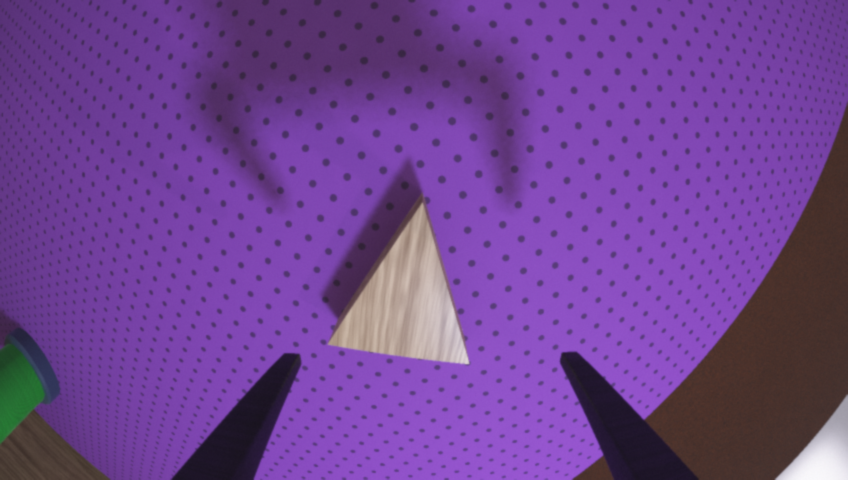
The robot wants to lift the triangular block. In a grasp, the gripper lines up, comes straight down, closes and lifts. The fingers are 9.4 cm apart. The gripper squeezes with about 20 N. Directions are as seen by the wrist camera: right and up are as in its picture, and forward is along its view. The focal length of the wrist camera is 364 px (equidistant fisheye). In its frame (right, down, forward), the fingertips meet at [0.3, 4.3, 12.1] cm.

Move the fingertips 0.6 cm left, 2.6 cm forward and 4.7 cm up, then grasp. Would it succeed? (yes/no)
no

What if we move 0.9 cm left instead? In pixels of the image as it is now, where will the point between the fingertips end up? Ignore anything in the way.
[405, 362]
